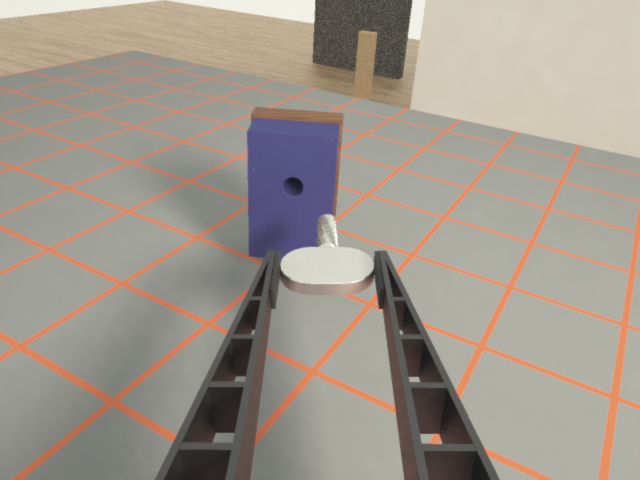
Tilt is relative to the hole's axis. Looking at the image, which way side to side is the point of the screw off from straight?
Left

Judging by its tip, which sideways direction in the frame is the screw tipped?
Left

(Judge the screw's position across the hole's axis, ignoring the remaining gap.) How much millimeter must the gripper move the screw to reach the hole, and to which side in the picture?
16.6 mm to the left

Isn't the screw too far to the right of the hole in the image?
Yes

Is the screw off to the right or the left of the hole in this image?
The right
